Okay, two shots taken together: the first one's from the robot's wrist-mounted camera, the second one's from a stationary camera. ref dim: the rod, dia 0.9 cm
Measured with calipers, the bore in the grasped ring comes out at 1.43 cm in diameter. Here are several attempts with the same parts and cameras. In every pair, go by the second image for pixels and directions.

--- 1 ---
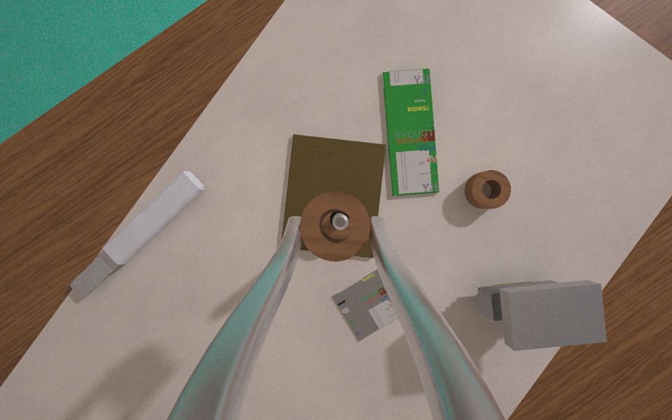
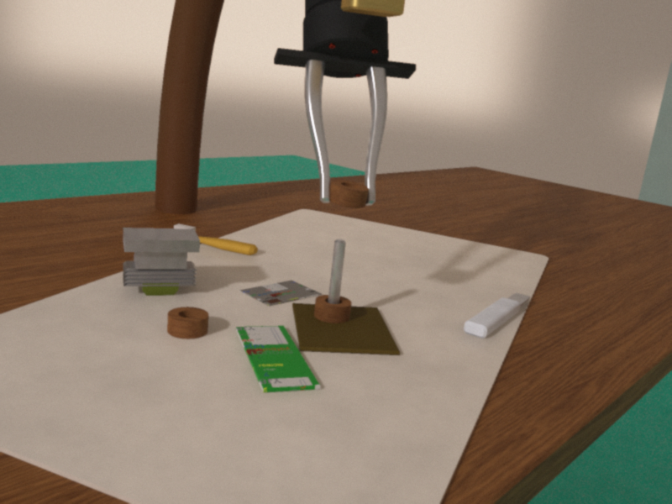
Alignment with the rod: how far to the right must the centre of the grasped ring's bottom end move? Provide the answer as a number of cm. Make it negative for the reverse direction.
-0.17

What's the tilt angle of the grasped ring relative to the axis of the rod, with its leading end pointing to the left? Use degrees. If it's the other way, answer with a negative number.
5

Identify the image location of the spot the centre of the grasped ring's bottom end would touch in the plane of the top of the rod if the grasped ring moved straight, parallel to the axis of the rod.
(342, 239)

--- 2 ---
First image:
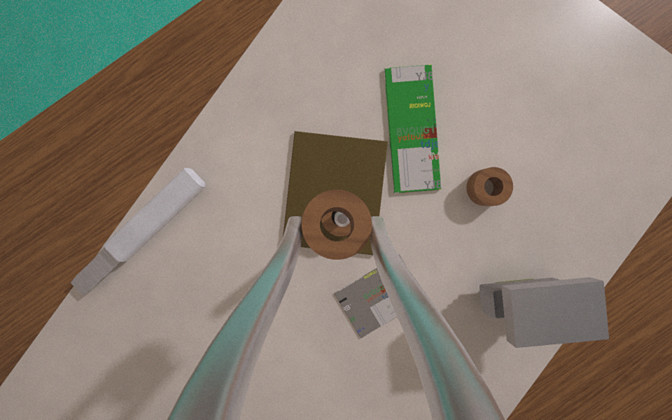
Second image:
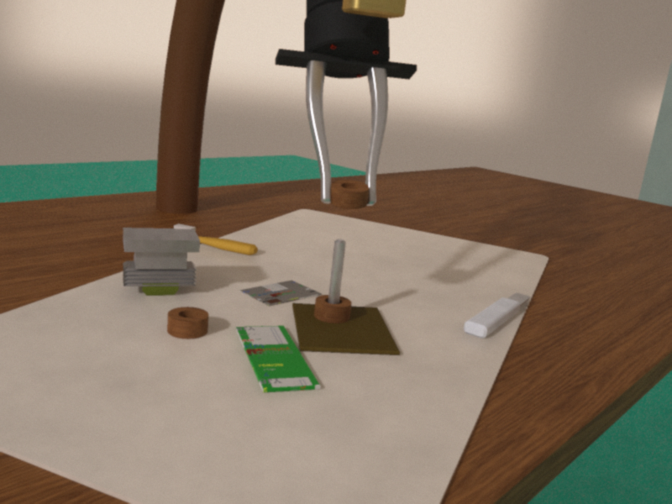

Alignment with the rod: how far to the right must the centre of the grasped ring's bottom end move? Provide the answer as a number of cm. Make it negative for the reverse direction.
-0.31

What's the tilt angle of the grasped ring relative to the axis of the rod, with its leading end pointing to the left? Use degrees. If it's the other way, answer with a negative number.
-1

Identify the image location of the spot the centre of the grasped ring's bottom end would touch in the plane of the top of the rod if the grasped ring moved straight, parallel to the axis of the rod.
(344, 239)

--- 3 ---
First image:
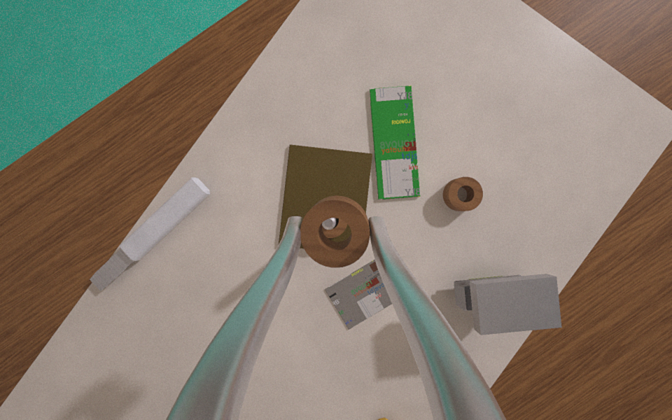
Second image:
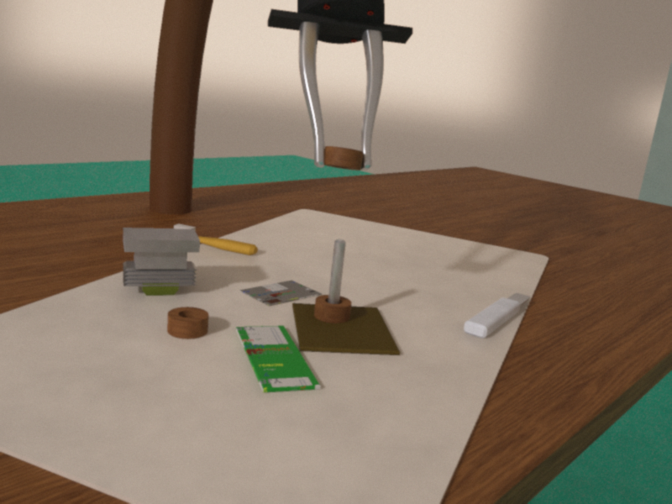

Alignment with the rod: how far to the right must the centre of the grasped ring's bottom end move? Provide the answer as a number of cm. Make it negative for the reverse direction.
0.51

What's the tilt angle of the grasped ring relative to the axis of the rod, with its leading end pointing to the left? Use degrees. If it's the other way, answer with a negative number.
2

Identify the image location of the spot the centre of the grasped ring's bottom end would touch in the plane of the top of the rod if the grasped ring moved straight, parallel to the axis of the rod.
(333, 239)

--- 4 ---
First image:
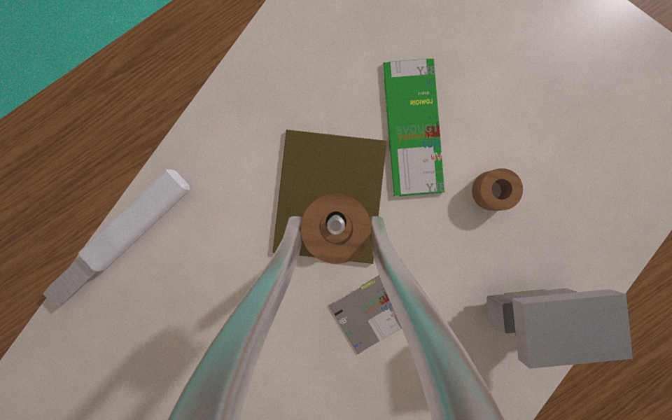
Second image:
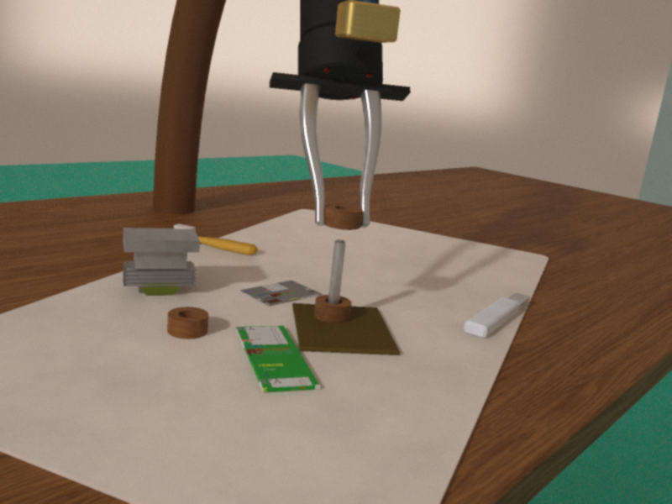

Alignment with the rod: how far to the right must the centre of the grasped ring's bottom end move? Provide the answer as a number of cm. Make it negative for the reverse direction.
0.00

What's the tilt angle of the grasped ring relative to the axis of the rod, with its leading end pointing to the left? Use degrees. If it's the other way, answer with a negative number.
0

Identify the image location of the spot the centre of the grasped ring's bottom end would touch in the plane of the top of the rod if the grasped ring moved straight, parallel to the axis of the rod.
(340, 239)
